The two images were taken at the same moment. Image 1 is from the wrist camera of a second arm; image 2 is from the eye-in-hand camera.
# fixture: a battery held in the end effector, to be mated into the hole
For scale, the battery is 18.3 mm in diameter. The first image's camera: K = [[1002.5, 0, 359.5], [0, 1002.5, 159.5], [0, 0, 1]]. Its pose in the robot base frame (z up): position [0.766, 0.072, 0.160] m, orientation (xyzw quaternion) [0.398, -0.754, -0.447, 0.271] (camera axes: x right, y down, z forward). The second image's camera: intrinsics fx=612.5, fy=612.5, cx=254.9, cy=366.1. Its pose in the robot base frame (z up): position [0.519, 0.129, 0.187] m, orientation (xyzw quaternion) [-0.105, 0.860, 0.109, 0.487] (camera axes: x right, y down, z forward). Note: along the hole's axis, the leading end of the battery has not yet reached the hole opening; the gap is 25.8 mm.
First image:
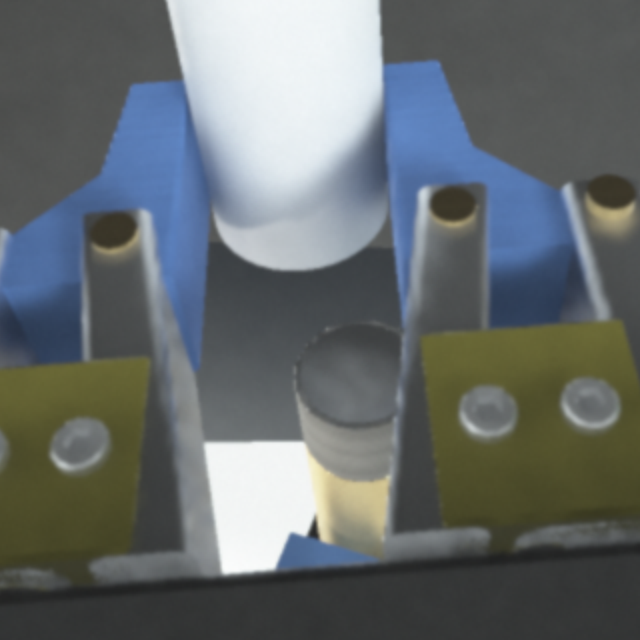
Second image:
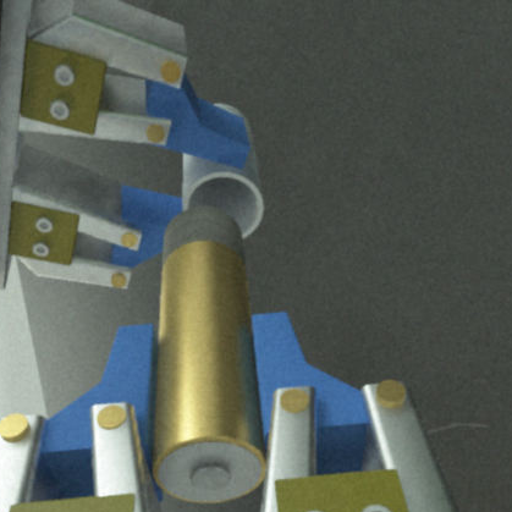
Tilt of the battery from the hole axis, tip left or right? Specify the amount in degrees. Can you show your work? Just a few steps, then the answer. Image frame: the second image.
Tip at (203, 240)
50 mm back along its center line: (208, 402)
If it were straight, that would be at (208, 402)
The difference has a component of 0.0 px left
At about 5.69 px/mm, that's 0.0 / 5.69 = 0.0 mm
Its tail end leans asin(0.0 / 50) = 0° that way
So: 0 deg
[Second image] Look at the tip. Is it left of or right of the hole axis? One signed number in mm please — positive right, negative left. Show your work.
Tip at (203, 240), hole at (223, 209)
Gap along the axis ≈ 25.8 mm
Pushed straight in, it lands at (201, 184)
Its miss has a component of 20.0 px left
Scale that way ≈ 3.75 px/mm
Offset = 20.0 / 3.75 = 5.3 mm
So: -5.3
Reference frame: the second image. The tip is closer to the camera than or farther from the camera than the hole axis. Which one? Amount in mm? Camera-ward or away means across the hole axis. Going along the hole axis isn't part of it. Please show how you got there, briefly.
The second image: tip at (203, 240), hole at (223, 209)
The first image: tip at (359, 371), hole at (301, 204)
Let g be the gap along the axis, d the offset away from the second image's camera, and s the offset to the right in the second image
s ≈ -5.3 mm
In the second image it looks 6.7 mm out along the axis: 0.52 g + 0.85 d + 0.03 s = 6.7
In the first image it looks 23.9 mm out along the axis: 0.71 g - 0.29 d - 0.65 s = 23.9
Solving: g = 25.7 mm, d = -7.6 mm
So: 7.6 mm closer
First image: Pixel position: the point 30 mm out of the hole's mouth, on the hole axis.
(320, 347)
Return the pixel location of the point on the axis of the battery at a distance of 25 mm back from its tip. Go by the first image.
(368, 465)
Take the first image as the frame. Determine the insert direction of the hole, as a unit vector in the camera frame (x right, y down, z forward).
[-0.05, -0.73, -0.68]
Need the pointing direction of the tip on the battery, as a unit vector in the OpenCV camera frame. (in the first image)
[-0.05, -0.73, -0.68]
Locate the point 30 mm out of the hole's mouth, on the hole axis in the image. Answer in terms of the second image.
(228, 277)
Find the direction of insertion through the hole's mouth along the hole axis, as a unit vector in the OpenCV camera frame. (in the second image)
[-0.08, -0.71, 0.70]
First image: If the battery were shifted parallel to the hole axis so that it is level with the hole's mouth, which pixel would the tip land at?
(348, 245)
